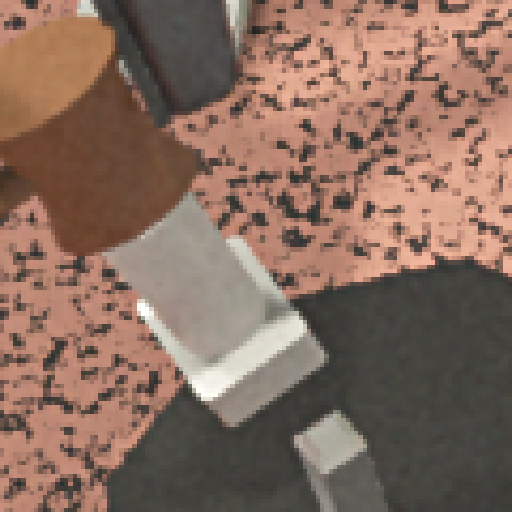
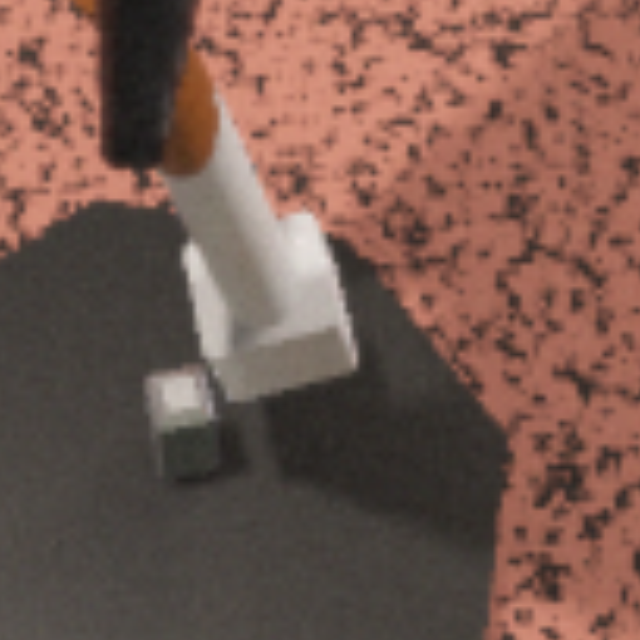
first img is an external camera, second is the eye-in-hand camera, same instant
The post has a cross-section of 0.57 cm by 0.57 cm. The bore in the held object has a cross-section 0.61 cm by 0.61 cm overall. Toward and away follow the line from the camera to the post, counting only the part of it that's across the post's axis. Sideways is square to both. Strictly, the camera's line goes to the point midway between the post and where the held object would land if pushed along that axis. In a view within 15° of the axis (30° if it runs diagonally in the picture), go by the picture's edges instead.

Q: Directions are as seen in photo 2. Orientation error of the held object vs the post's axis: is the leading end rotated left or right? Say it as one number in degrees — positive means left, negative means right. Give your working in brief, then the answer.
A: Leading end at (281, 331)
30 mm back along its center line: (199, 156)
If it were straight, that would be at (289, 191)
The difference has a component of 90.1 px left
At about 12.26 px/mm, that's 90.1 / 12.26 = 7.3 mm
Its top leans asin(7.3 / 30) = 14° that way, so its leading end points right
Answer: -14

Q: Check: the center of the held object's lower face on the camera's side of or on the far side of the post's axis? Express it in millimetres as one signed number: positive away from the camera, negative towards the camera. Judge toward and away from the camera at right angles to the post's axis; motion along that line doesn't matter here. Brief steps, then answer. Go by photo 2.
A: Photo 2: leading end at (281, 331), post at (180, 393)
Photo 1: leading end at (245, 348), post at (327, 436)
Let g be the gap along the axis, d the offset away from photo 2's camera, and s the offset to the right in photo 2
s ≈ 9.5 mm
In photo 2 it looks 5.3 mm out along the axis: 0.35 g + 0.94 d - 0.06 s = 5.3
In photo 1 it looks 10.9 mm out along the axis: 0.57 g - 0.04 d + 0.82 s = 10.9
Solving: g = 5.7 mm, d = 4.1 mm
Answer: +4.1

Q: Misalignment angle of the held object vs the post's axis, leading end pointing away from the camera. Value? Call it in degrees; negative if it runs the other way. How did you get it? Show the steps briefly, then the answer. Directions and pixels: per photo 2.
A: Leading end at (281, 331)
30 mm back along its center line: (199, 156)
If it were straight, that would be at (289, 191)
The difference has a component of 40.6 px away from the camera
At about 10.98 px/mm, that's 40.6 / 10.98 = 3.7 mm
Its top leans asin(3.7 / 30) = 7° that way, so its leading end points towards the camera
Answer: -7

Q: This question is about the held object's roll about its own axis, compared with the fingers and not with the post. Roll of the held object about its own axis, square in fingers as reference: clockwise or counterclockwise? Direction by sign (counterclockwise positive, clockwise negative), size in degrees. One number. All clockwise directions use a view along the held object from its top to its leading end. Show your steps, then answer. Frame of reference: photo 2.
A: Across its leading end, its midline runs from (217, 348) to (346, 313)
Square in the fingers, that would run from (216, 338) to (348, 323)
So it's rolled about 10° counterclockwise
Answer: +10
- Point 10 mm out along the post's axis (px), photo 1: (306, 380)
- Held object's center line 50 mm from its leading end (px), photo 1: (75, 133)
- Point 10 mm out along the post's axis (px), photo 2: (177, 354)
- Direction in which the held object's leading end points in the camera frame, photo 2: [0.31, 0.58, 0.76]
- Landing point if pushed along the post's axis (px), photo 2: (280, 353)
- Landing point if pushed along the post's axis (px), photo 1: (259, 380)
